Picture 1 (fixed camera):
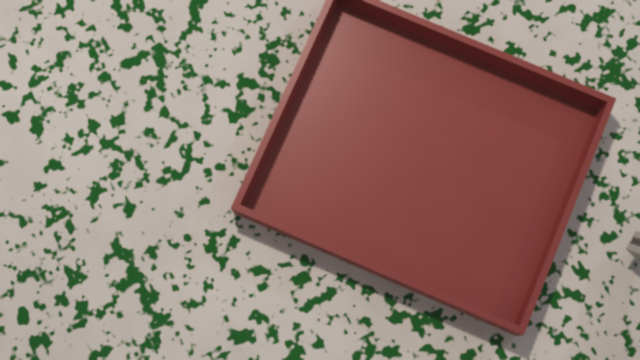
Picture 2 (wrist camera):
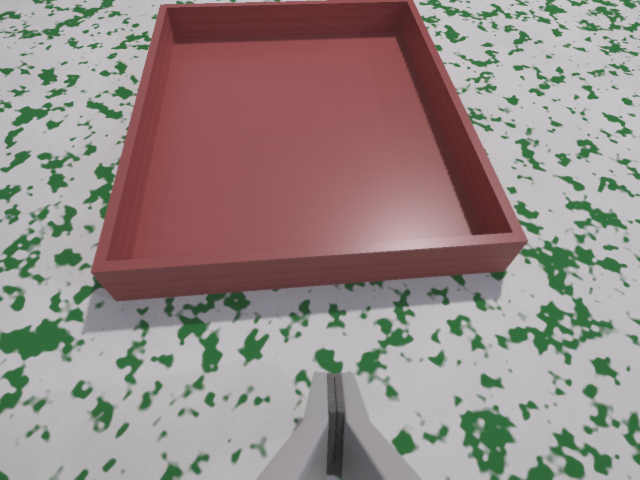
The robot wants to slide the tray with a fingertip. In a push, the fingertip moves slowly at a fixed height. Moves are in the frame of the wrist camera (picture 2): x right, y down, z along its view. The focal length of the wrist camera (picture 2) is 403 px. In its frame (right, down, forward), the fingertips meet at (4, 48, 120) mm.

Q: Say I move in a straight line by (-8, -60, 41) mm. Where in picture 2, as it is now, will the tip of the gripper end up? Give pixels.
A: (310, 210)

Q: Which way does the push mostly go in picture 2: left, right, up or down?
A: up

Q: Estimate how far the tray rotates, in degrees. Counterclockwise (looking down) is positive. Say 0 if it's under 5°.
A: 0

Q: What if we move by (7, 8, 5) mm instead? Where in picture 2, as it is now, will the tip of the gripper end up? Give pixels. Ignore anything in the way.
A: (353, 419)

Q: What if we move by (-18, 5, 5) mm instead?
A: (273, 412)

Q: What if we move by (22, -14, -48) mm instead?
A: (465, 430)

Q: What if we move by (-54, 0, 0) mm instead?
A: (152, 400)

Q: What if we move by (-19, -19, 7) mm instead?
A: (272, 330)
